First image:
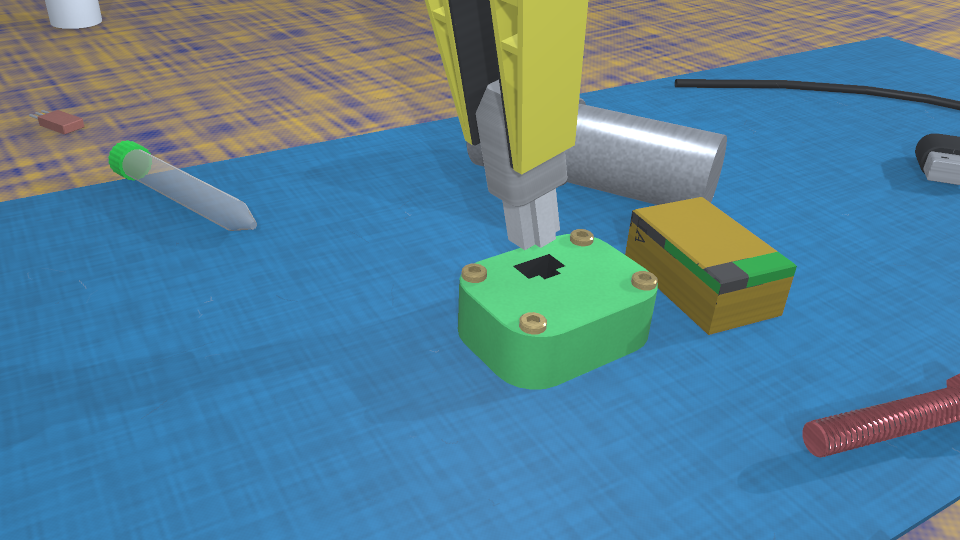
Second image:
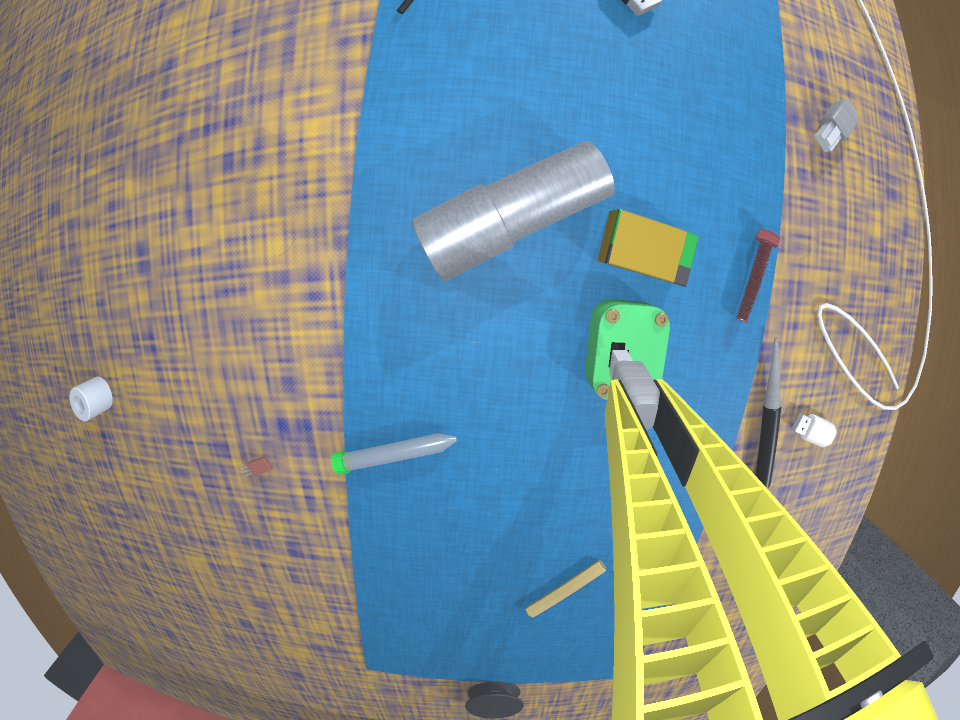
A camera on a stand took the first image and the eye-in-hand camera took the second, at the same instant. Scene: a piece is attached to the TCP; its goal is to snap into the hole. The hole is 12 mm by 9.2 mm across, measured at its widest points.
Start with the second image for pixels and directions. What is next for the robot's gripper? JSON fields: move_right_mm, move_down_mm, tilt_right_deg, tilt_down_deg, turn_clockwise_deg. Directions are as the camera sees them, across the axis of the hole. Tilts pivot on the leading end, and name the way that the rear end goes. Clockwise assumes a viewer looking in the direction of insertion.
{"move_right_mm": 2.2, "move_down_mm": -0.7, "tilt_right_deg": 2, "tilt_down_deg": -12, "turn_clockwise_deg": 3}
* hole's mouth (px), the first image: [539, 266]
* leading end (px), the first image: [534, 235]
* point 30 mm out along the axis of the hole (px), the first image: [549, 159]
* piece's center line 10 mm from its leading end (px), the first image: [530, 202]
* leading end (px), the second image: [617, 361]
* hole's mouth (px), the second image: [617, 355]
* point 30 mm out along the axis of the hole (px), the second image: [639, 375]
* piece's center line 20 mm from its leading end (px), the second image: [629, 385]
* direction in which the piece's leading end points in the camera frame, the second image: [0.04, -0.45, 0.89]
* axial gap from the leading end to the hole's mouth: 8.2 mm
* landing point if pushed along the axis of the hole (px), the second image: [612, 356]
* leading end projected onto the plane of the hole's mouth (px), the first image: [531, 262]
